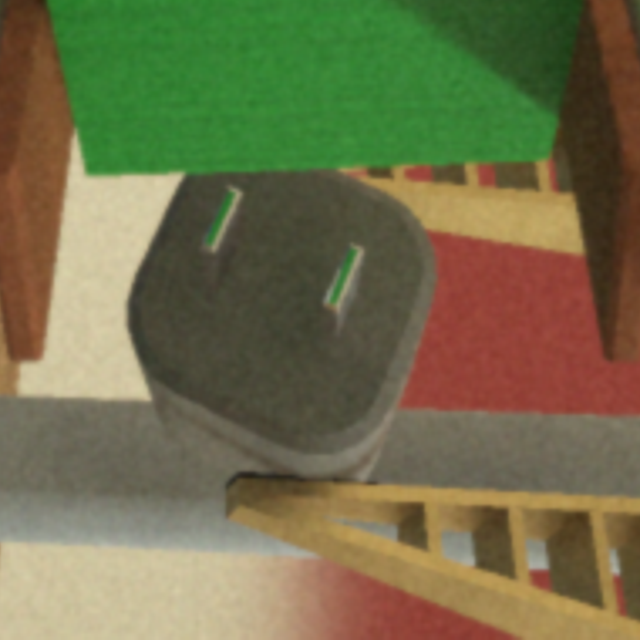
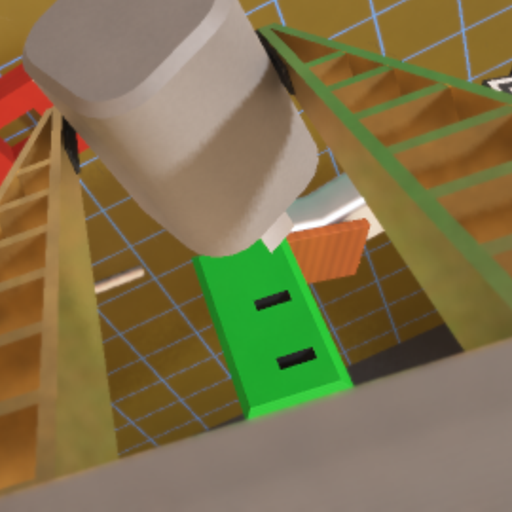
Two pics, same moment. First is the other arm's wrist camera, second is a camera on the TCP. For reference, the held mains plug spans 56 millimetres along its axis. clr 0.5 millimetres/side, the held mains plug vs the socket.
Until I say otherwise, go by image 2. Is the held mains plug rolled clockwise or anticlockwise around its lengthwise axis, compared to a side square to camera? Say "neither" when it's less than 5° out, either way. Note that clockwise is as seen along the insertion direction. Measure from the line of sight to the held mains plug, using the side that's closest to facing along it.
anticlockwise
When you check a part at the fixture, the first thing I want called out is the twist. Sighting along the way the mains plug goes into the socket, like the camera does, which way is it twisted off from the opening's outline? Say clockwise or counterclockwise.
counterclockwise
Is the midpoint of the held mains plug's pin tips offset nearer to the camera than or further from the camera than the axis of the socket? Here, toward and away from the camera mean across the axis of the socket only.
further
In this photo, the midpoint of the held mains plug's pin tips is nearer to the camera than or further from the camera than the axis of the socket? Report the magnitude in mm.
further, 7.4 mm
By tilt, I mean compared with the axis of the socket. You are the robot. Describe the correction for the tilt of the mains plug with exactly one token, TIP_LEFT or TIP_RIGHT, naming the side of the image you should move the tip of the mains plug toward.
TIP_LEFT
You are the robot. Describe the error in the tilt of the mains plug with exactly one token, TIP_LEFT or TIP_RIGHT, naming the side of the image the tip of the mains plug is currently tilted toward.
TIP_RIGHT
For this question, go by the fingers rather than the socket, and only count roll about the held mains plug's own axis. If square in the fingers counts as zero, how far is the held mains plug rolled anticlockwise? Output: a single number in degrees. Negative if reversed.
+27
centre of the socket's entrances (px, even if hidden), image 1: (362, 89)
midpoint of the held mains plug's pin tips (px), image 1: (281, 246)
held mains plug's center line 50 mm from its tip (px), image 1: (282, 353)
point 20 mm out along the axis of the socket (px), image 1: (358, 193)
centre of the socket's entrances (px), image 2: (284, 328)
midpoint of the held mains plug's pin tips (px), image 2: (254, 219)
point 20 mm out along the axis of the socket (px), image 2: (265, 276)
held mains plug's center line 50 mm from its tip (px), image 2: (135, 46)
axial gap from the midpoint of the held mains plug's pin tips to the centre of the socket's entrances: 26.8 mm
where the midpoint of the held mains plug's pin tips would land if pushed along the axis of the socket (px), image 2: (280, 293)
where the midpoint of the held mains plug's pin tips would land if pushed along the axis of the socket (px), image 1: (277, 113)
